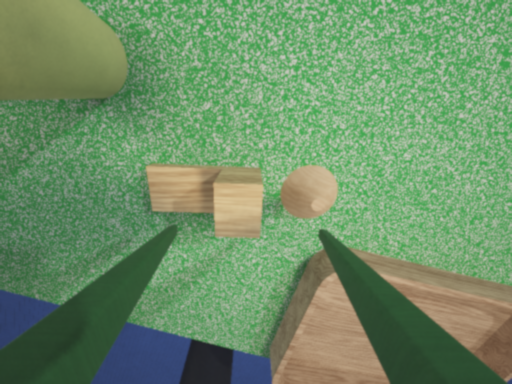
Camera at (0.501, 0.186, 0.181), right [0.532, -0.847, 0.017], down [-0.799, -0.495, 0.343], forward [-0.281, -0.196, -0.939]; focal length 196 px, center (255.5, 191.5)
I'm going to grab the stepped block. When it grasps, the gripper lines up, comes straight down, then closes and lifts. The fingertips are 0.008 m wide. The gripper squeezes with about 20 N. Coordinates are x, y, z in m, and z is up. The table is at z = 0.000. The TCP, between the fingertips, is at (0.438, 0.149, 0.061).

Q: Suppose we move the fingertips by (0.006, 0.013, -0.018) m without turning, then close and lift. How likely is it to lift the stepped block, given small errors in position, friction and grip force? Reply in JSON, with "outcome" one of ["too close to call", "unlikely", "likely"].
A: {"outcome": "likely"}
